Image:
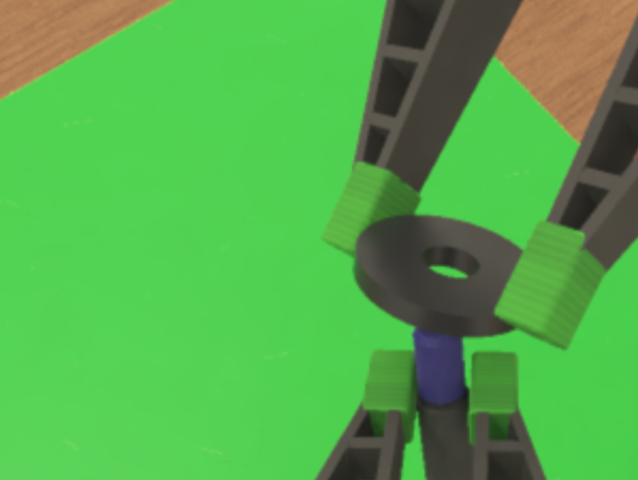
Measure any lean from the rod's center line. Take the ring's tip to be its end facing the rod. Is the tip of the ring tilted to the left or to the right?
The tip is tilted to the left.
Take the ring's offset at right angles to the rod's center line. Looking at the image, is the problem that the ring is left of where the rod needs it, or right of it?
It's right of it.
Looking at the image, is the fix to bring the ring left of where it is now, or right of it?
The fix is to bring it left.
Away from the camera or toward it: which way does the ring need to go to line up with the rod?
away
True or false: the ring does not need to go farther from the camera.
False
